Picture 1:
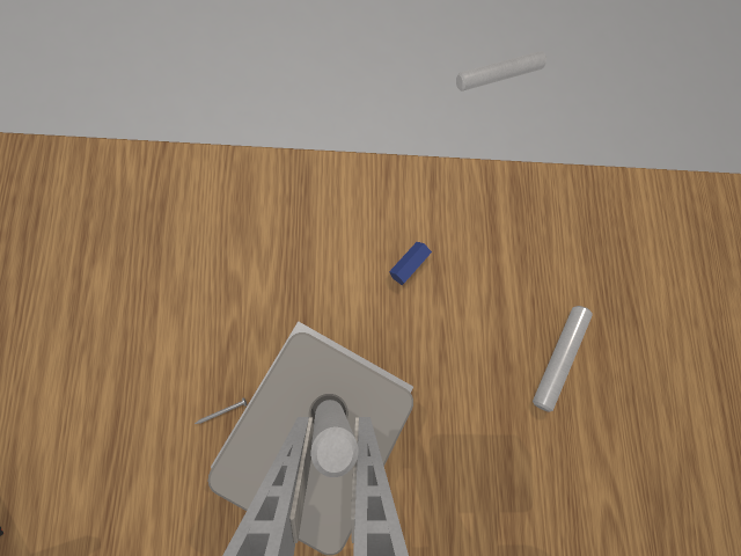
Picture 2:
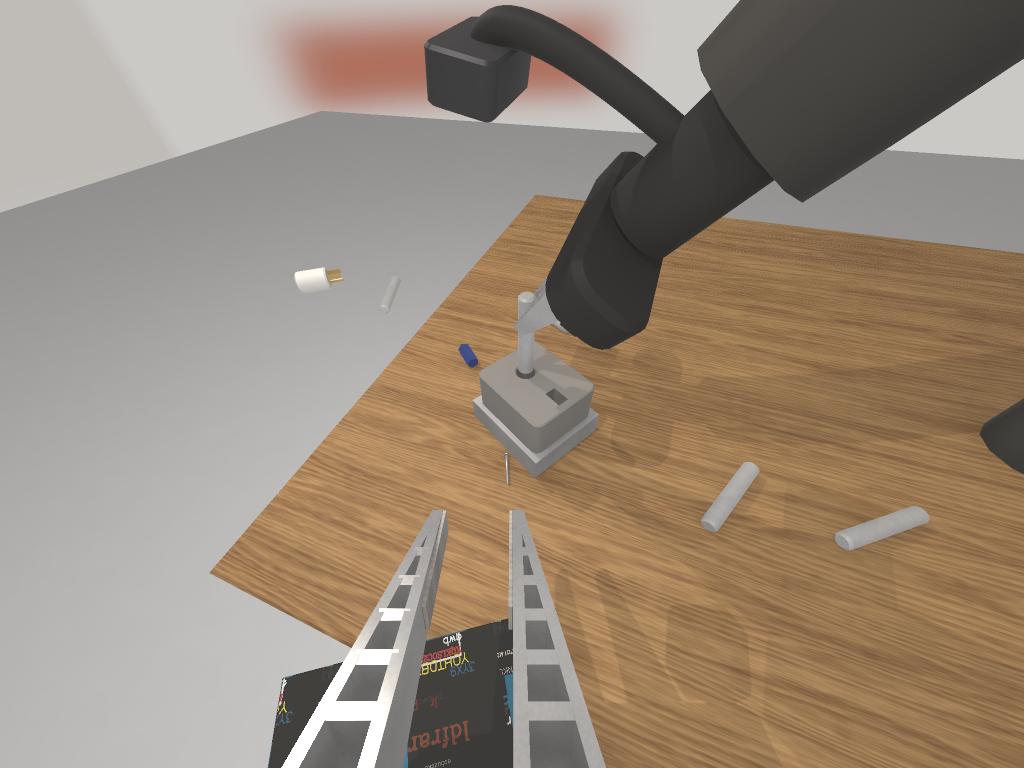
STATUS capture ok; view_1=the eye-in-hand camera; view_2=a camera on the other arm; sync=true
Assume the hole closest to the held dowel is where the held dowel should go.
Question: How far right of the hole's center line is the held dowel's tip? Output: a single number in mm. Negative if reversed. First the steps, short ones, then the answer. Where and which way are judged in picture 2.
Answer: Tip at (525, 369), hole at (525, 371)
Gap along the axis ≈ 1.7 mm
Pushed straight in, it lands at (525, 371)
Its miss has a component of 0.1 px left
Scale that way ≈ 1.09 px/mm
Offset = 0.1 / 1.09 = 0.1 mm
Final answer: -0.1
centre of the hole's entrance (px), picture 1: (328, 414)
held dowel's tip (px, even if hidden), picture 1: (329, 414)
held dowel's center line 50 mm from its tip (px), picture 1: (332, 433)
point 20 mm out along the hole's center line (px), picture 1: (329, 420)
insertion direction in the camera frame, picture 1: [-0.12, 0.19, 0.97]
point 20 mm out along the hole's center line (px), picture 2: (525, 355)
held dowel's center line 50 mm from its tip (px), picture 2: (526, 326)
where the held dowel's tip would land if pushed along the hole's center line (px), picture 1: (329, 413)
